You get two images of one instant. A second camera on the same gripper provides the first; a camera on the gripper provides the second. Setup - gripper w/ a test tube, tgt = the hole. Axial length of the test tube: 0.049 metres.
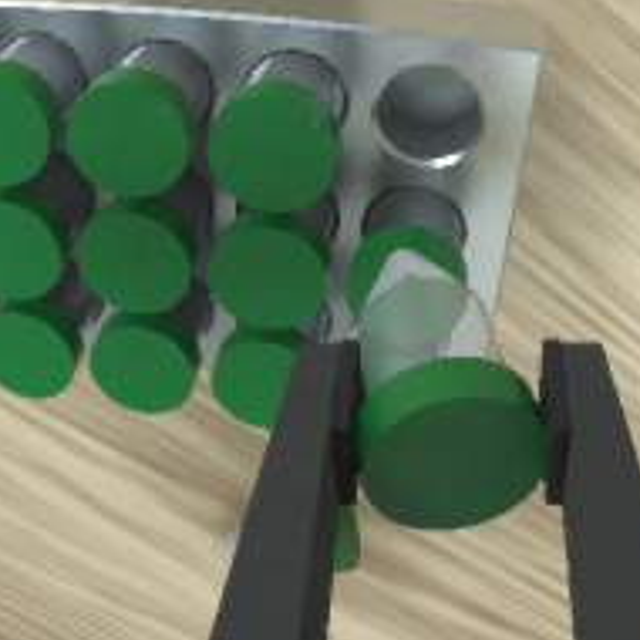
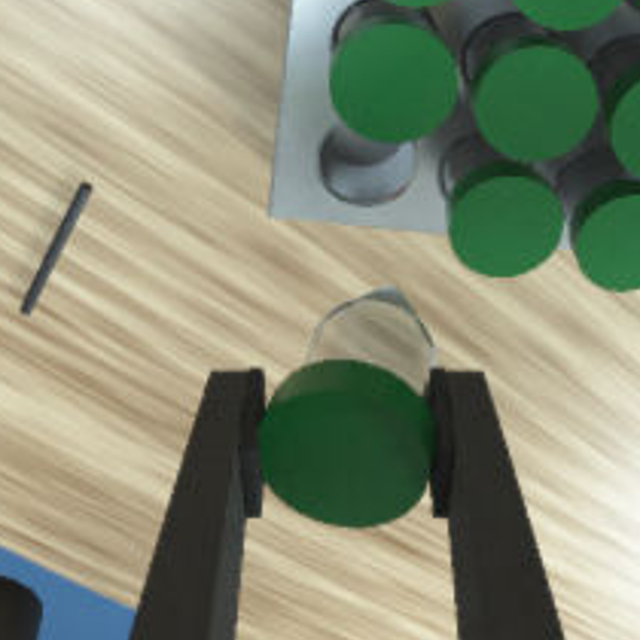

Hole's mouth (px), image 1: [428, 116]
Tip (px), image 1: [403, 262]
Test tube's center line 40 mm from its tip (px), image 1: [445, 422]
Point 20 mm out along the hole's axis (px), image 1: [423, 155]
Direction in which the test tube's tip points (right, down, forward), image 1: [-0.19, -0.66, 0.73]
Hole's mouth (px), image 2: [367, 161]
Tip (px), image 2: [390, 297]
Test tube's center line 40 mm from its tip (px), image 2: [351, 426]
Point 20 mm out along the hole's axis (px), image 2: [371, 198]
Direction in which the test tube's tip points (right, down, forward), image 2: [0.19, -0.59, 0.79]
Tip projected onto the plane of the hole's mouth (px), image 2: [373, 161]
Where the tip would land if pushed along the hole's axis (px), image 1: [421, 116]
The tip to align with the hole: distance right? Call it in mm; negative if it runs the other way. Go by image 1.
1.5
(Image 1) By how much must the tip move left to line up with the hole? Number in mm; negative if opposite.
-1.5
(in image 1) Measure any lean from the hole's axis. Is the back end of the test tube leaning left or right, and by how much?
Right, 13°
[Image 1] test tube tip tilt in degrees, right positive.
-13
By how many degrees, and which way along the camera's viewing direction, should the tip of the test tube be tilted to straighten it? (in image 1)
2° away from the camera
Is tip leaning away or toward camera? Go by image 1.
toward
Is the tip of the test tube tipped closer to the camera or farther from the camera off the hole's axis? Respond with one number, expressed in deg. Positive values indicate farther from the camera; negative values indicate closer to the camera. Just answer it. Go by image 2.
5
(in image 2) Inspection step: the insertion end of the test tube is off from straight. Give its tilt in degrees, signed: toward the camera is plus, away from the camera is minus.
-5°
